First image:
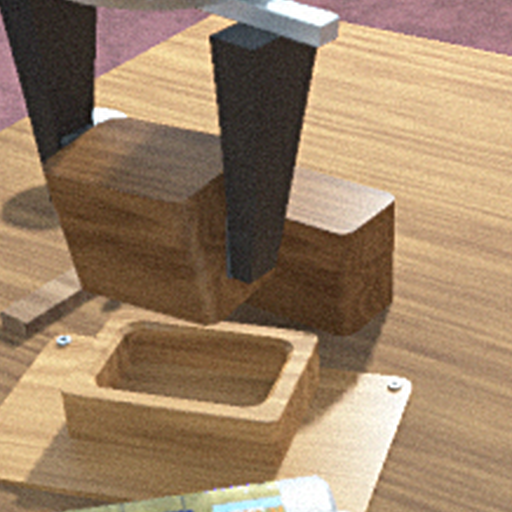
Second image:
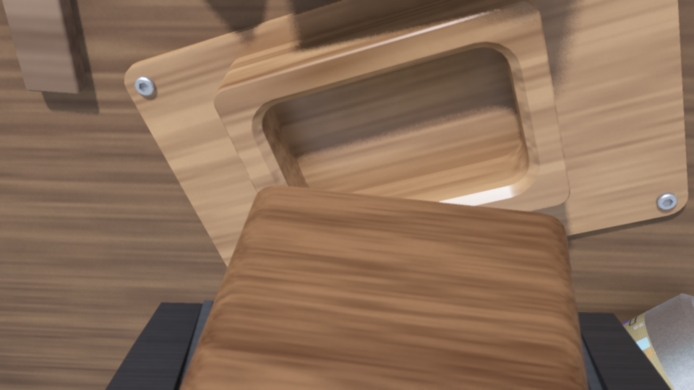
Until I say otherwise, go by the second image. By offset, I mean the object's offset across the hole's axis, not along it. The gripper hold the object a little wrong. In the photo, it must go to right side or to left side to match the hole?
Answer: Left side
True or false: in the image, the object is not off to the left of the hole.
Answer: True
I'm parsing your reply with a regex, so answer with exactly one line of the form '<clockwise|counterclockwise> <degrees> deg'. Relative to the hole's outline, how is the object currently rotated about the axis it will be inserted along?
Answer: clockwise 20 deg
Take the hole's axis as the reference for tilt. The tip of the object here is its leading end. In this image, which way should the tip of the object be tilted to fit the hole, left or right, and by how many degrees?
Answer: Left, 5 degrees
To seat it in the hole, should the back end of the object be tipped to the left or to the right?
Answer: right
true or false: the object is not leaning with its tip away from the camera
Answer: true
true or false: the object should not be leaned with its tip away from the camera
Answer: false
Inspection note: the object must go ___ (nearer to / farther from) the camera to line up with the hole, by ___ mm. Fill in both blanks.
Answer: Nearer to, 5.0 mm
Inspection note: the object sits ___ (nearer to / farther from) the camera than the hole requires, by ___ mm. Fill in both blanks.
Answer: Farther from, 5.0 mm
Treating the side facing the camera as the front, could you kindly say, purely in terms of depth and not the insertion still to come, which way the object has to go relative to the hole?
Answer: Toward the front
